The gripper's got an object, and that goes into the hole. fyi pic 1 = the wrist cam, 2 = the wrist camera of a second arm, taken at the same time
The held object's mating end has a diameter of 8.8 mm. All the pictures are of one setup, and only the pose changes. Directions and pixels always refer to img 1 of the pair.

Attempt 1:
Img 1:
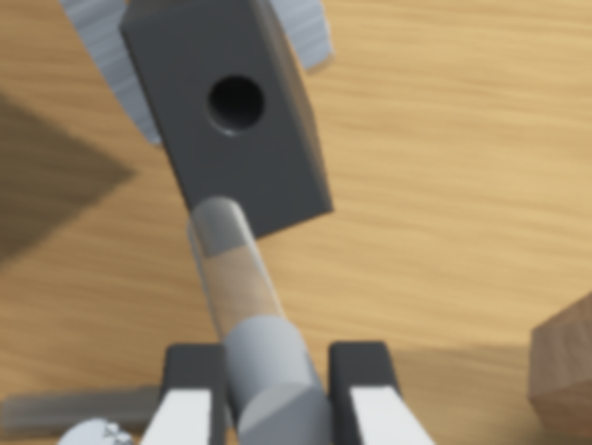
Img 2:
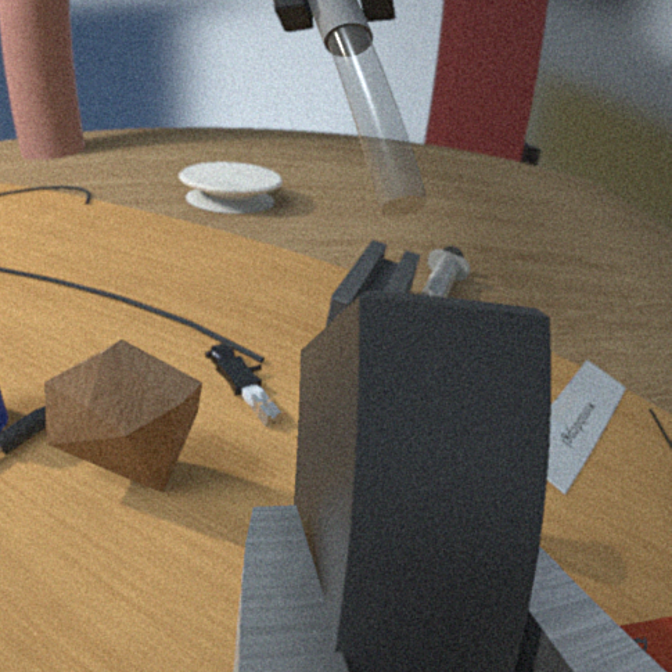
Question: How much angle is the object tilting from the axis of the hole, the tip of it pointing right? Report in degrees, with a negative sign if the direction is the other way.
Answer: -9.2
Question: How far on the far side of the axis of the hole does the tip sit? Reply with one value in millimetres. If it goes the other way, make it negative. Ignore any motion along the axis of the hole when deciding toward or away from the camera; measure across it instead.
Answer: +11.6

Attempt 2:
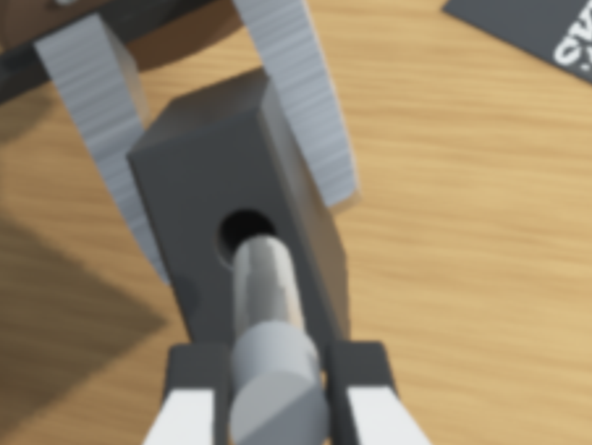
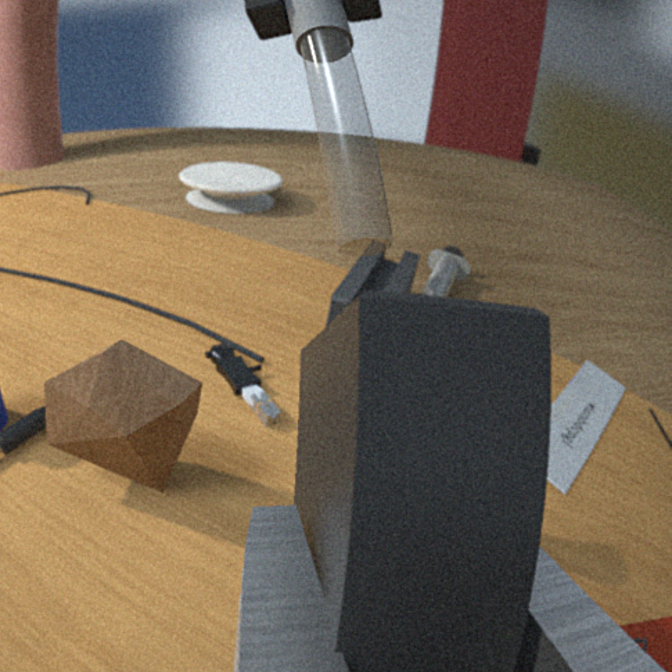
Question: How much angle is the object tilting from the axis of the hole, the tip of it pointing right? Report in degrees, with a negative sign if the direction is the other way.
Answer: -5.1

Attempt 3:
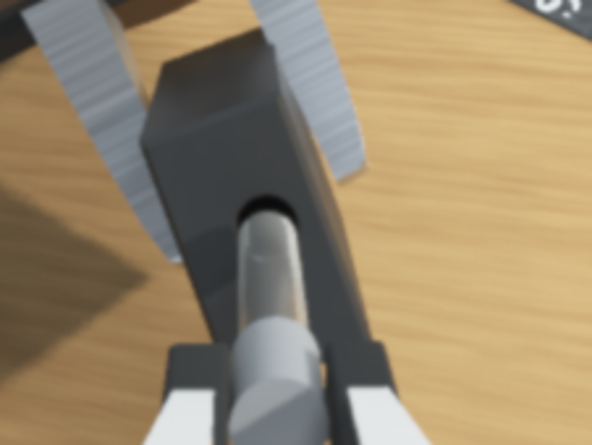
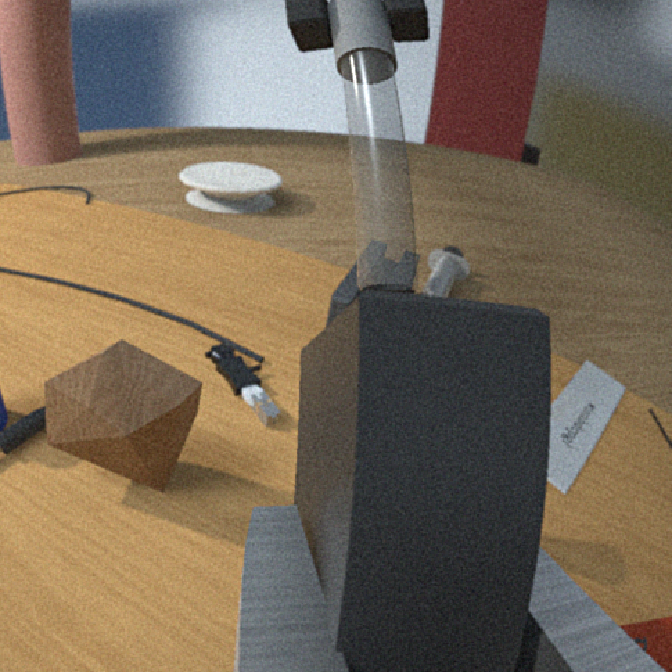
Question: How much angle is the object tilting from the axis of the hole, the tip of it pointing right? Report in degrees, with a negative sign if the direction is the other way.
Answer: 0.0
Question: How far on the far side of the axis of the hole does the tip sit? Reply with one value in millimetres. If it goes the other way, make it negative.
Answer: 0.0

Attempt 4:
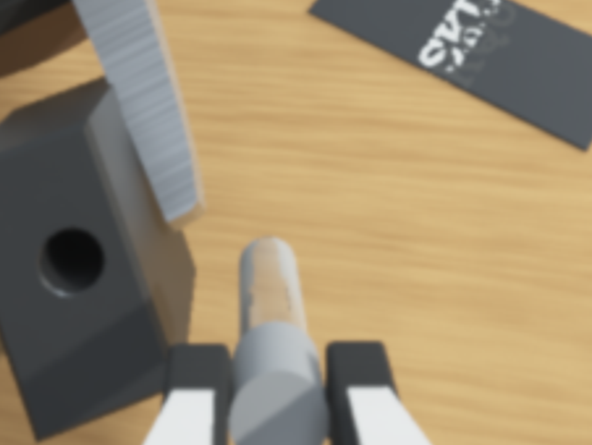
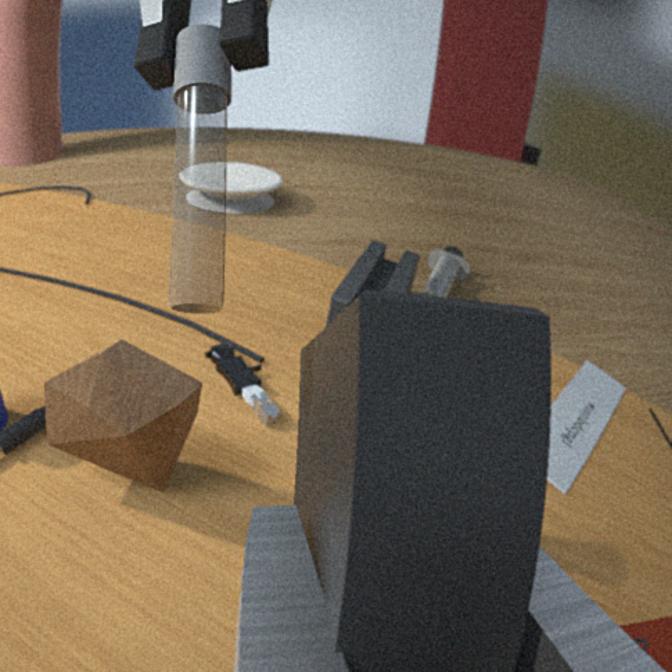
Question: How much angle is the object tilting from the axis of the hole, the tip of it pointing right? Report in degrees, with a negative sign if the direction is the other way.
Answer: 0.0
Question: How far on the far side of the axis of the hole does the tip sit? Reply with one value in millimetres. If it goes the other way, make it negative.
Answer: -5.8
